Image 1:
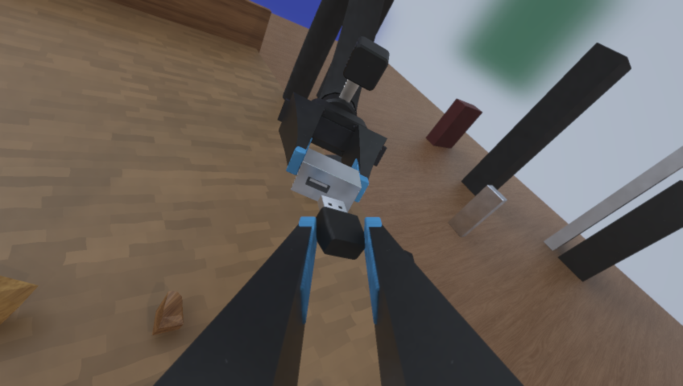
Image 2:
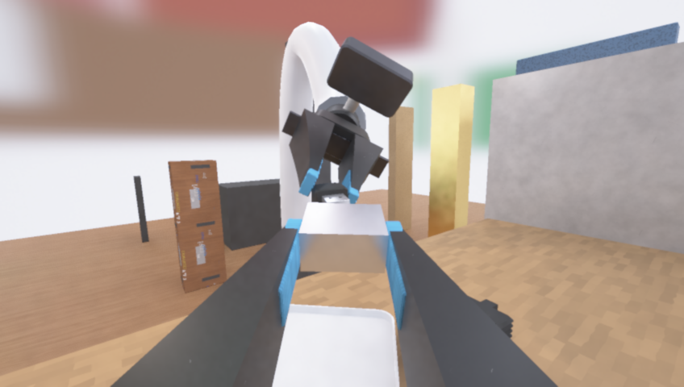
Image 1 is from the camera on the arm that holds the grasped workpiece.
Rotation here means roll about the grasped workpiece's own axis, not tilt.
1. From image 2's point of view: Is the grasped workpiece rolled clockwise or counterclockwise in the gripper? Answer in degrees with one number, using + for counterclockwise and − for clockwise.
29
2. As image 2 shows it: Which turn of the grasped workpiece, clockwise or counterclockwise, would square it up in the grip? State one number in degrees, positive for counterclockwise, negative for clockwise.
-29
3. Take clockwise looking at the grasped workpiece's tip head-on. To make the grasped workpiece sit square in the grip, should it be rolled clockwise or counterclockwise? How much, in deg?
29° clockwise
